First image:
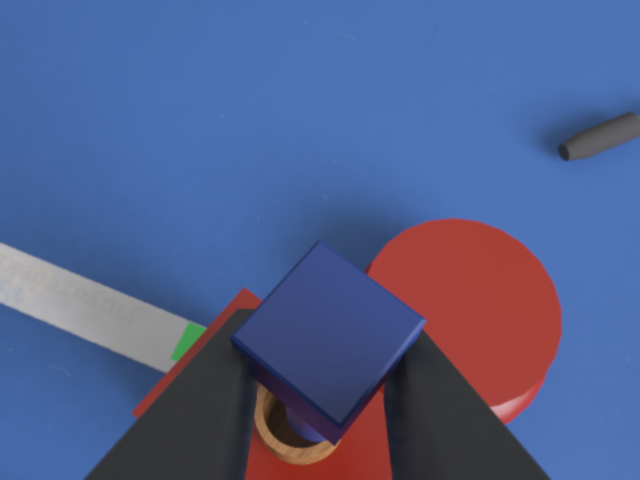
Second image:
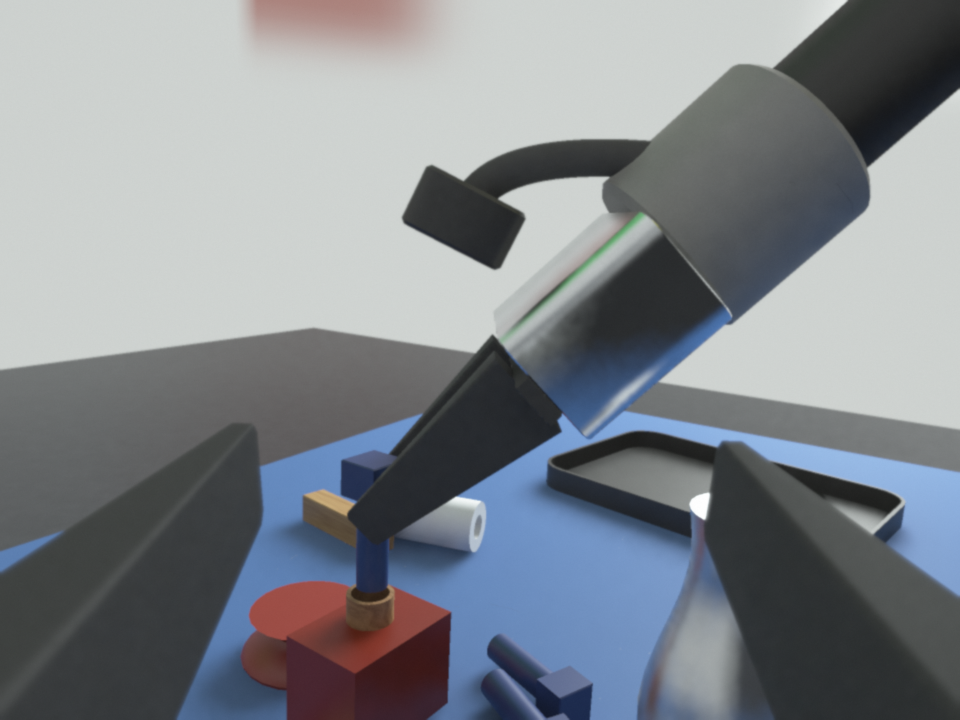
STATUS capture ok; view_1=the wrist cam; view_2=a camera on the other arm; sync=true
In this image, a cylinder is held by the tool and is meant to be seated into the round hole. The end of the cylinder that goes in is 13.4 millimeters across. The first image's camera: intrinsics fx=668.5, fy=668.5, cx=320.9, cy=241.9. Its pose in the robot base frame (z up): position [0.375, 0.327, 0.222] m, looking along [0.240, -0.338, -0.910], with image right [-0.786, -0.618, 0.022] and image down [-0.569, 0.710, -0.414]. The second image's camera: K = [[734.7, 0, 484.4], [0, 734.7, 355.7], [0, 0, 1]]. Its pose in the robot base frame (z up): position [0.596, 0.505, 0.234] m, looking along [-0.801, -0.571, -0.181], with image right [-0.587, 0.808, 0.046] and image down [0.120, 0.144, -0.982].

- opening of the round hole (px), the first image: (301, 408)
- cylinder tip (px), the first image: (318, 408)
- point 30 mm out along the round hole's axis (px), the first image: (300, 374)
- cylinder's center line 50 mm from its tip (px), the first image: (327, 337)
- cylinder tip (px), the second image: (372, 584)
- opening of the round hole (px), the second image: (370, 592)
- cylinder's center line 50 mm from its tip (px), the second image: (373, 470)
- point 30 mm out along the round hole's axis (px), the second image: (371, 524)
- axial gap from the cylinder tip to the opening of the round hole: 2 mm
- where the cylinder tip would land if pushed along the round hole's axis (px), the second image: (371, 588)
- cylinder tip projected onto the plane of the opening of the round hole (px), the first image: (318, 409)
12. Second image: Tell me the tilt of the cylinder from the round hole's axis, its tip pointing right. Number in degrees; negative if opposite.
0
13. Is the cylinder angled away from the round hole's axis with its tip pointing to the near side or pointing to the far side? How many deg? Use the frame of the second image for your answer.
0°
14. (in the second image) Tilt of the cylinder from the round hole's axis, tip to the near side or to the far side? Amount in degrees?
0°
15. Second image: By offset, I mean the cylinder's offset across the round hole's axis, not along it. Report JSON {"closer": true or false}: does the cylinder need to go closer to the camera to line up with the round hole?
{"closer": true}
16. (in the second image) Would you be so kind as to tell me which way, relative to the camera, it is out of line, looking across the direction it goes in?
Away from the camera
